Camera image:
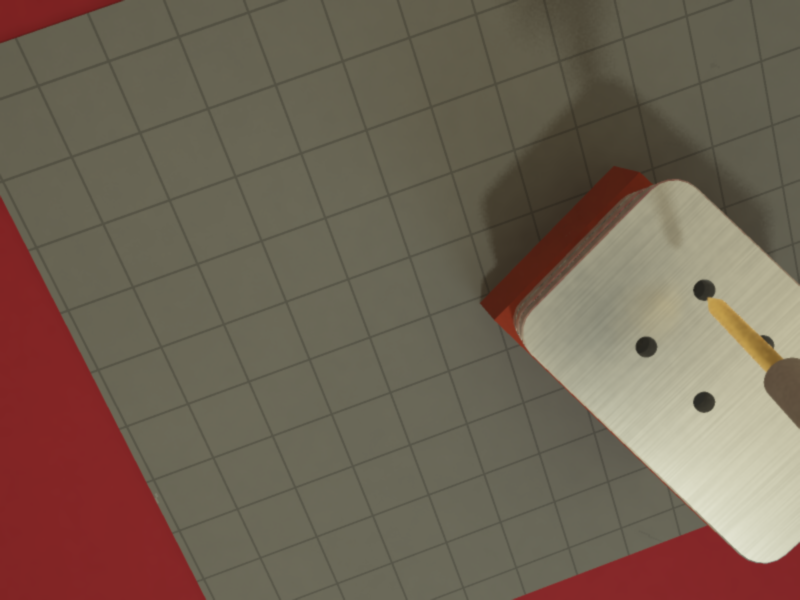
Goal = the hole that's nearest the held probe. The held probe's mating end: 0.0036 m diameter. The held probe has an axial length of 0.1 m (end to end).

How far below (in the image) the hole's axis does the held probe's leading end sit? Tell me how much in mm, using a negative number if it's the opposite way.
1.7
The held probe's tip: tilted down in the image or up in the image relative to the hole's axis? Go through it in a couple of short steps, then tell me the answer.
Tip at [708, 298]
30 mm back along its center line: [765, 356]
If it were straight, that would be at [764, 308]
The difference has a component of 47.5 px down in the image
At about 5.77 px/mm, that's 47.5 / 5.77 = 8.2 mm
Its rear end leans asin(8.2 / 30) = 16° that way, so its tip points up in the image
Answer: up
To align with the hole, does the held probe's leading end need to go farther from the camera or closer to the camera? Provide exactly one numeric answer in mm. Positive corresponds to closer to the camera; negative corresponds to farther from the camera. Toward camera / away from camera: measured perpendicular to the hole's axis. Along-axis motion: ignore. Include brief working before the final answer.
Tip at [708, 298], hole at [704, 290]
Gap along the axis ≈ 14.5 mm
Pushed straight in, it lands at [688, 294]
Its miss has a component of 14.5 px closer to the camera
Scale that way ≈ 4.44 px/mm
Offset = 14.5 / 4.44 = 3.3 mm
Answer: -3.3
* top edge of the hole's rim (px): [706, 279]
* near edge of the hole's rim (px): [693, 288]
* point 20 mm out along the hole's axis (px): [735, 294]
